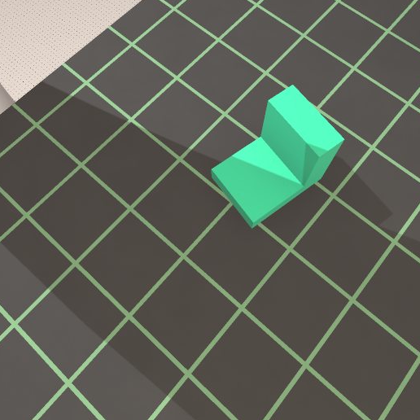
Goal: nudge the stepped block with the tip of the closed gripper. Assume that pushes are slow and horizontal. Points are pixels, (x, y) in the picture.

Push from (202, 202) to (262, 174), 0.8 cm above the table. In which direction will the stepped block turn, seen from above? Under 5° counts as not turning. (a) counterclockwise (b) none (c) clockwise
b
